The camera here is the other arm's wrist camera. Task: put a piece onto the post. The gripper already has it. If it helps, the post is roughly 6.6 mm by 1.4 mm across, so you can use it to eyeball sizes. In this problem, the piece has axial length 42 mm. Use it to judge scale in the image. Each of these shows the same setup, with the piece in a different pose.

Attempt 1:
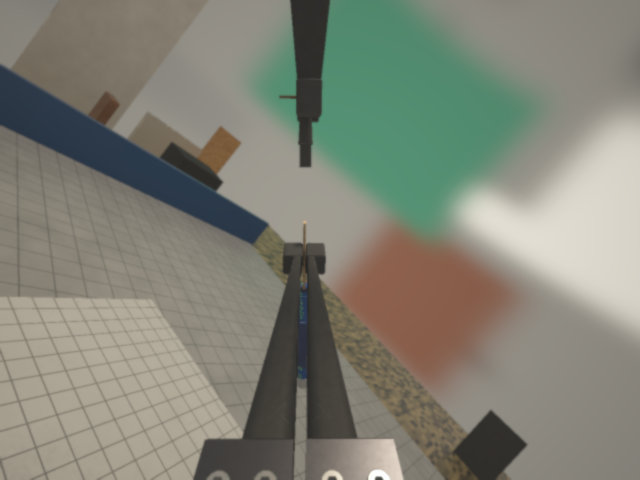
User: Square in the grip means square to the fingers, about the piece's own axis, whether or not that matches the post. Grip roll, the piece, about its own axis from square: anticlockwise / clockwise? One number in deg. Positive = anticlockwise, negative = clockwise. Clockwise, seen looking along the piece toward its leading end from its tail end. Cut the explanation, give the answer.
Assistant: 0
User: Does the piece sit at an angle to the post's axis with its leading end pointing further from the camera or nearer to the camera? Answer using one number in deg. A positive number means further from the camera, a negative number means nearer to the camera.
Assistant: 0
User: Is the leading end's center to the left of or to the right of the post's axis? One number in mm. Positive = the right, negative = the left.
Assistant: 0
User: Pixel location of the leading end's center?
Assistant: (305, 167)

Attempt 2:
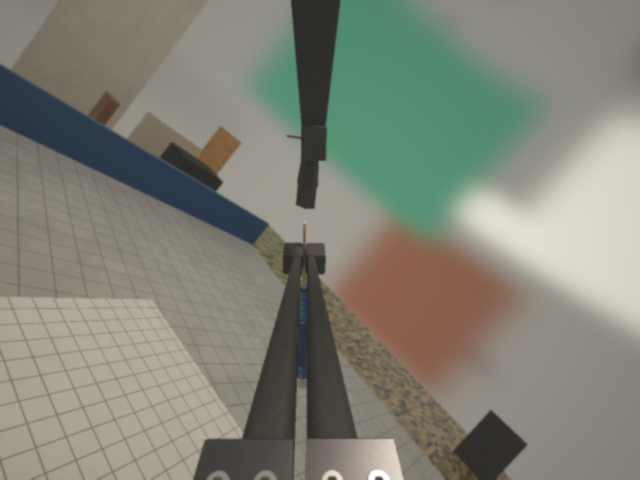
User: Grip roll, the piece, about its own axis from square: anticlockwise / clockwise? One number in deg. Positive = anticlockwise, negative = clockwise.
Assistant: +23
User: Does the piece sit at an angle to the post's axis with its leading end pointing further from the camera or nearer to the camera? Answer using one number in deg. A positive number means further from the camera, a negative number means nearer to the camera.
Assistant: -1
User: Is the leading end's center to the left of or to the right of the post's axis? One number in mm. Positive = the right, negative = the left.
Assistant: 0
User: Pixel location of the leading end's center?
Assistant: (304, 207)

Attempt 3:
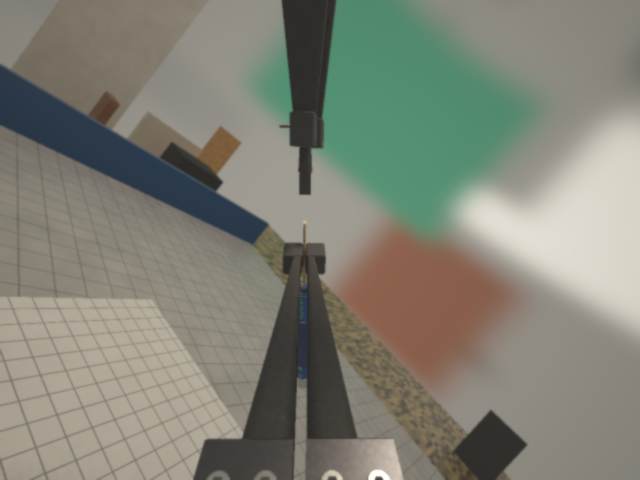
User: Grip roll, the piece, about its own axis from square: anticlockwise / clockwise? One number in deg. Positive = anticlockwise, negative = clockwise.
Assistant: +12
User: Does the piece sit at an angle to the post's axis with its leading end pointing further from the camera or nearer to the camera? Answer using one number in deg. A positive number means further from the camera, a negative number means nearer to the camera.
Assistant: 0
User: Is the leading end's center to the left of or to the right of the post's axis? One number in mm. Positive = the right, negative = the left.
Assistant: 0
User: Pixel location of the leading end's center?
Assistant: (305, 194)

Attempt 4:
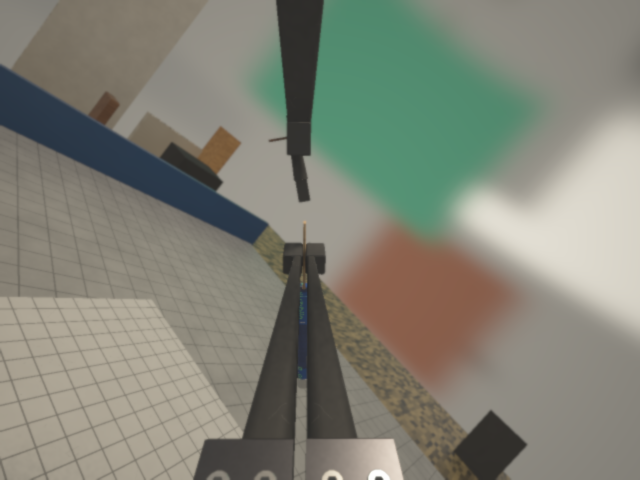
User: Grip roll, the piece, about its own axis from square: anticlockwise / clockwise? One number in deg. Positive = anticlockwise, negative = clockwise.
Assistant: 0
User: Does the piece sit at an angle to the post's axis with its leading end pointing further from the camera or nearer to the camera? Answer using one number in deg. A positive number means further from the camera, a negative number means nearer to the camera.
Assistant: -6
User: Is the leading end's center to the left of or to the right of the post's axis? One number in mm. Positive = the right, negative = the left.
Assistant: 0
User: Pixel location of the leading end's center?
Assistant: (304, 201)

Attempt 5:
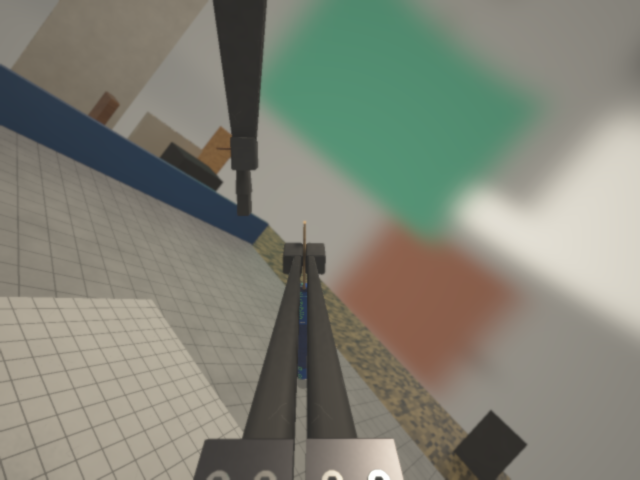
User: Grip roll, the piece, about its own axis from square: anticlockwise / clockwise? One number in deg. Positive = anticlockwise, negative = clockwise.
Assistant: -5
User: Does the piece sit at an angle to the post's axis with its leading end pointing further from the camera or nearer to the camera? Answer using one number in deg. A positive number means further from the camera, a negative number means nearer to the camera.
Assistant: 0
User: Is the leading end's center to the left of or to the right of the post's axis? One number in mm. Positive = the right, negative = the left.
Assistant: -30
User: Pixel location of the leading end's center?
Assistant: (244, 214)

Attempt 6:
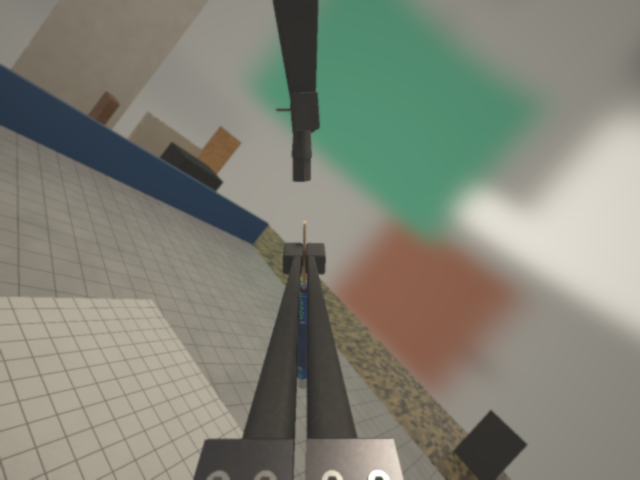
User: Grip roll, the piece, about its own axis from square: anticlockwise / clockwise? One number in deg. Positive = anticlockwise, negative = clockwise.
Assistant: -22
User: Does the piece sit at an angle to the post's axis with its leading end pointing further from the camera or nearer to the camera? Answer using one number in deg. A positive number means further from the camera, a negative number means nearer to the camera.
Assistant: 0
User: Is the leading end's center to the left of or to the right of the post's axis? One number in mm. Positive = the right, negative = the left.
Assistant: -2
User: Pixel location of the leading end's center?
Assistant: (301, 181)

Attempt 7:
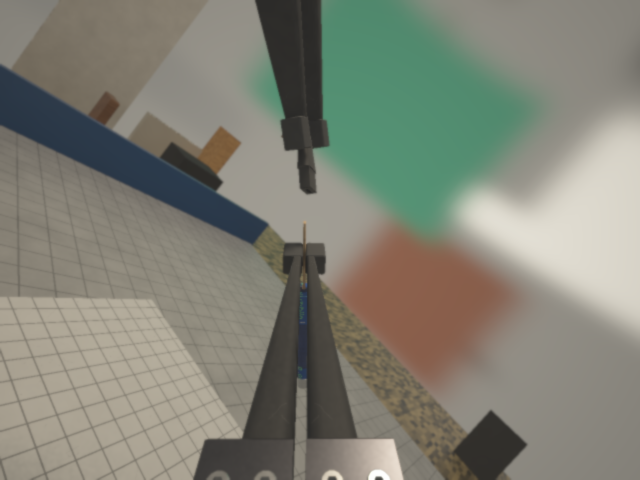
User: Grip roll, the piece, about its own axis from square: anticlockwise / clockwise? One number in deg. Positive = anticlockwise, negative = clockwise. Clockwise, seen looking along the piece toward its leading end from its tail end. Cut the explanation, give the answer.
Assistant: +9
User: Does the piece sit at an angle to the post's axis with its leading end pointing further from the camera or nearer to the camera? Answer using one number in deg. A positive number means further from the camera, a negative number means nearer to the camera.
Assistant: -24
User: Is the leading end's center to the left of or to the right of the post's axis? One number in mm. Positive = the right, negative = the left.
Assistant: +2
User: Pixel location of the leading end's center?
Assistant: (308, 191)

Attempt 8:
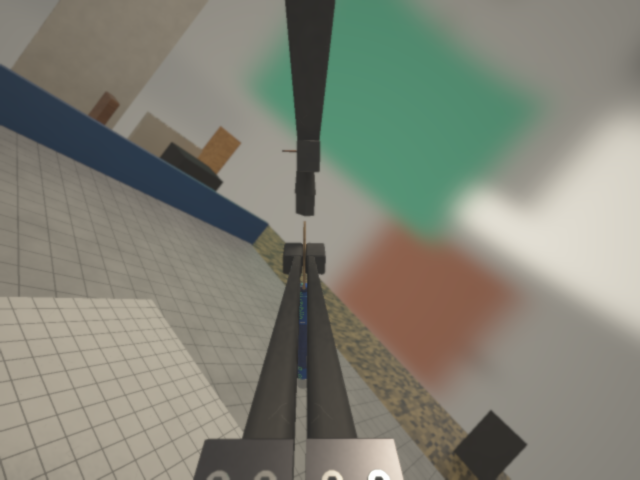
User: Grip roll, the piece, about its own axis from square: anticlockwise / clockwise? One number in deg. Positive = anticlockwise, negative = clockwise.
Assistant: +29
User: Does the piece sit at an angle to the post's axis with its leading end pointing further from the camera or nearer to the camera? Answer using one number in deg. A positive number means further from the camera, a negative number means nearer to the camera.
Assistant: 0
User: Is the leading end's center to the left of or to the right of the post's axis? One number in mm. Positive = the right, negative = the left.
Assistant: 0
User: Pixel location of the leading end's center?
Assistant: (304, 214)
